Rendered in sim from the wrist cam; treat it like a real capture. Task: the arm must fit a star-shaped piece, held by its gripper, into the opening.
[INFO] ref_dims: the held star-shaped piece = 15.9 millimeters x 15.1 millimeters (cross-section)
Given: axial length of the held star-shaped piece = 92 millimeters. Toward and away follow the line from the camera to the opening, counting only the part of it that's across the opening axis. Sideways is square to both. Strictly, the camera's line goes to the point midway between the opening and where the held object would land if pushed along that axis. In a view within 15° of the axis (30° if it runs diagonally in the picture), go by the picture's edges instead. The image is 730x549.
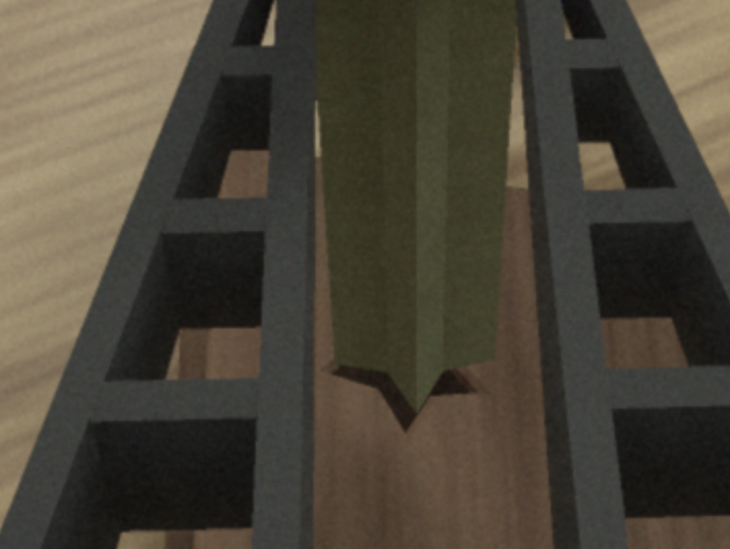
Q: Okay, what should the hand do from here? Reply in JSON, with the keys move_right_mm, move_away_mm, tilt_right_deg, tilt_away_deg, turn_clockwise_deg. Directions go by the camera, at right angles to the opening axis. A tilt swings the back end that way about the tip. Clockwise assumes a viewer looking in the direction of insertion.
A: {"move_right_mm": -0.1, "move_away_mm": 5.9, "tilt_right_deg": 13, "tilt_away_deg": 9, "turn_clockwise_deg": 1}
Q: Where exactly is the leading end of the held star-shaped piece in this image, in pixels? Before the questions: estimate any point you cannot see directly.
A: (414, 344)
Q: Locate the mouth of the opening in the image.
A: (405, 358)
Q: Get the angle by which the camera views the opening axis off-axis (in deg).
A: 35
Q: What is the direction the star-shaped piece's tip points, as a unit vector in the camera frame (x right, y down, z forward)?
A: [-0.01, 0.65, 0.76]
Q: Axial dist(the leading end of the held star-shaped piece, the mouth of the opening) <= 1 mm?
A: no
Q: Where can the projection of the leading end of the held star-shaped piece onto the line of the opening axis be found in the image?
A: (434, 301)
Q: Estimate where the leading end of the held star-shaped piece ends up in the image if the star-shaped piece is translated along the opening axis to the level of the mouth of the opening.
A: (385, 400)
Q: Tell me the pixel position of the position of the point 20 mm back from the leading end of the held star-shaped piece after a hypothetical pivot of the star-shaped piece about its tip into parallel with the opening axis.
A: (472, 229)
